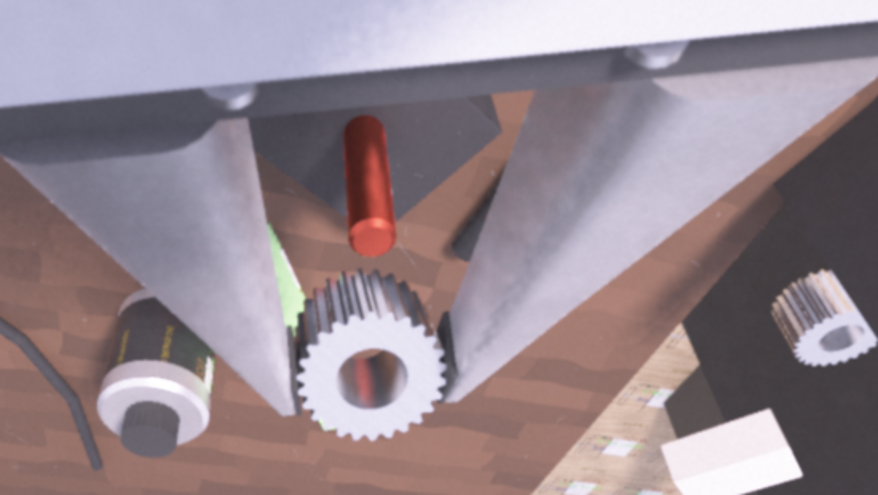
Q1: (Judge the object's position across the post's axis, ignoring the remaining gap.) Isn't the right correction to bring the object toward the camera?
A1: Yes
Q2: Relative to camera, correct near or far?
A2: Near
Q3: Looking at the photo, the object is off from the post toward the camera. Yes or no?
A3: No
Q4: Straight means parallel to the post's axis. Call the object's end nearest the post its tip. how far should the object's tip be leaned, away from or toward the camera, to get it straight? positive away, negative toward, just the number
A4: -18°
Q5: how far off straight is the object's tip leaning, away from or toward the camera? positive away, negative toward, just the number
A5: +18°
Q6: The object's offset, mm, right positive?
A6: -5 mm
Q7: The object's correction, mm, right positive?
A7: 5 mm
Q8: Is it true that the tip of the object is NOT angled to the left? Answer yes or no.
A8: no
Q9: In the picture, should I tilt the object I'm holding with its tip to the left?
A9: No
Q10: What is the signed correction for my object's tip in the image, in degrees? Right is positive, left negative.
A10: 5°
